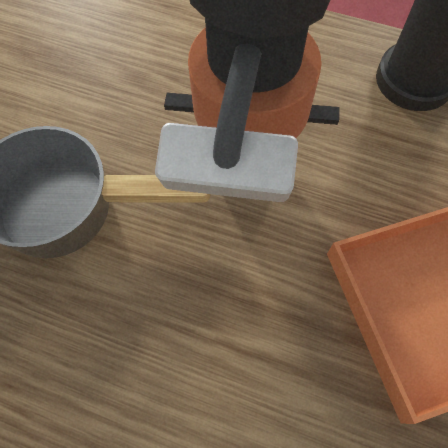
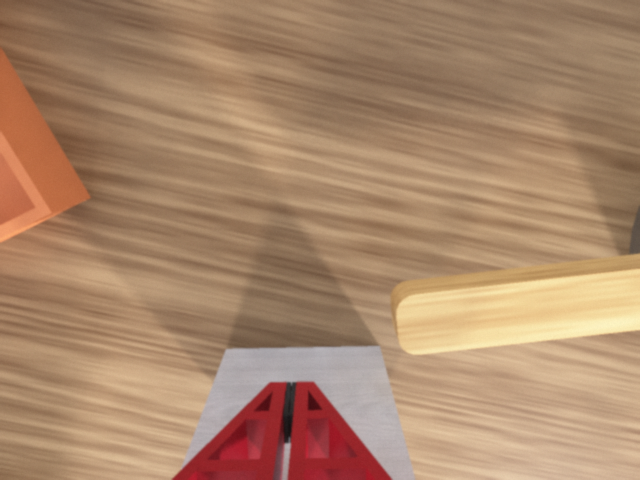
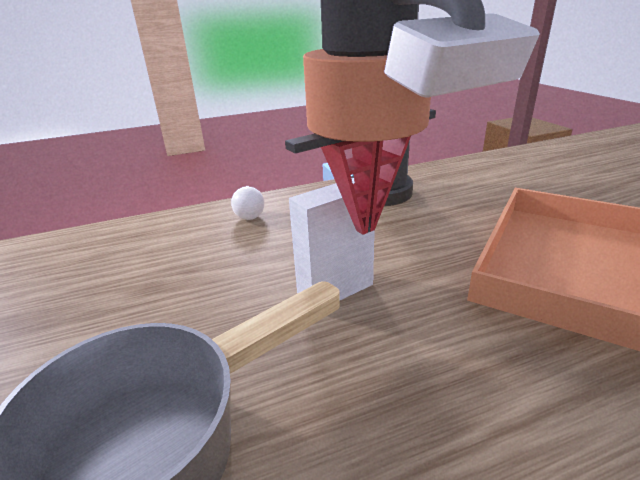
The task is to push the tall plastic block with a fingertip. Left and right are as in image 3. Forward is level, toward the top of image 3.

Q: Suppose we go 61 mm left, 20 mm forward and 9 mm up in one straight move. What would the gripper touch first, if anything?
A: The tall plastic block
